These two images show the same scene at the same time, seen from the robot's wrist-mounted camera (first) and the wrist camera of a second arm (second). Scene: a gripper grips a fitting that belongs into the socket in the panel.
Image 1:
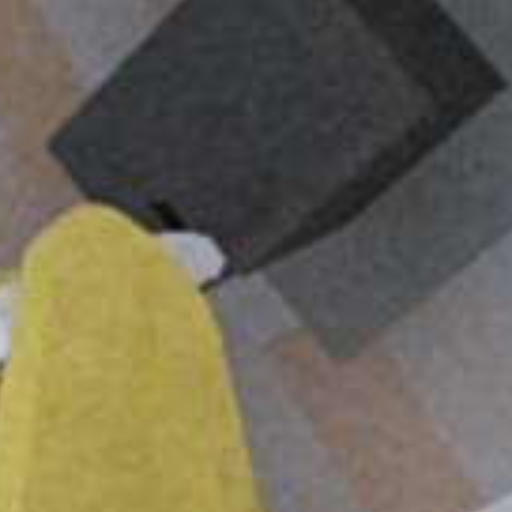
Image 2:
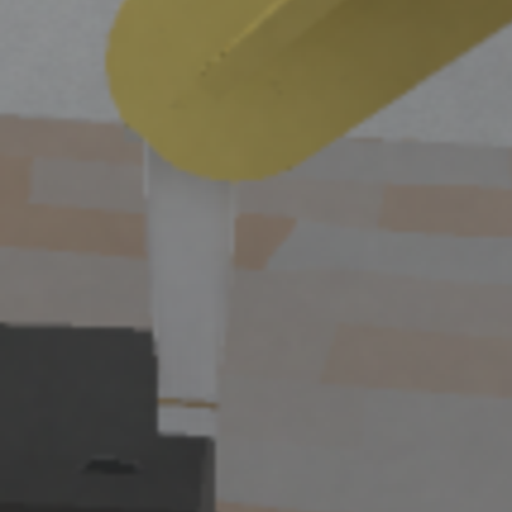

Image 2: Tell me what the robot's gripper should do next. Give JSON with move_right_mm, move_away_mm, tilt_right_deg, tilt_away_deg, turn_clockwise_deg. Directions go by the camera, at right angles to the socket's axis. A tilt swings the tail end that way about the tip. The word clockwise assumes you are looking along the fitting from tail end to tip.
{"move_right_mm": -7.6, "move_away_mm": -2.3, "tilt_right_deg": 0, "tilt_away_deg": -4, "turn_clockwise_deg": -6}
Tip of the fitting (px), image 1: (211, 252)
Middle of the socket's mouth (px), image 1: (168, 217)
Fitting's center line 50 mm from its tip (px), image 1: (18, 321)
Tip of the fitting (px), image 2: (189, 431)
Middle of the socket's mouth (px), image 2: (112, 465)
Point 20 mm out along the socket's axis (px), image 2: (109, 287)
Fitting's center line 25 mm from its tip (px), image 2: (190, 196)
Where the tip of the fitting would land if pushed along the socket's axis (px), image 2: (189, 454)
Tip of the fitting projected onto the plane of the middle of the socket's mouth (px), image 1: (219, 248)
